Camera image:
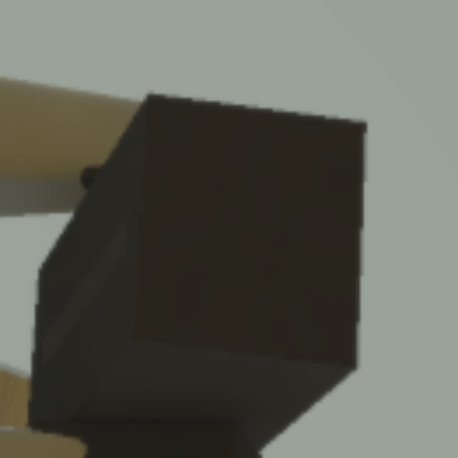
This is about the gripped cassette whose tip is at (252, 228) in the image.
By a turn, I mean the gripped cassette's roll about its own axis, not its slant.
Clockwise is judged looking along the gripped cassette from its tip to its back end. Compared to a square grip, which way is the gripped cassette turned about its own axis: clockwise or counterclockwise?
counterclockwise

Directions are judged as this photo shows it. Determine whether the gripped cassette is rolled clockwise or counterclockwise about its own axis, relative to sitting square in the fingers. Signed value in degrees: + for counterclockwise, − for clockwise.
6.6

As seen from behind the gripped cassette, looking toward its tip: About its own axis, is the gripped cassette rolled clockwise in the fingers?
yes

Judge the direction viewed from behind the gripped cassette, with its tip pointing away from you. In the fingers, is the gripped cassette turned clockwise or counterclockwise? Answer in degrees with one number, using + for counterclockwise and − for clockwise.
-6.6
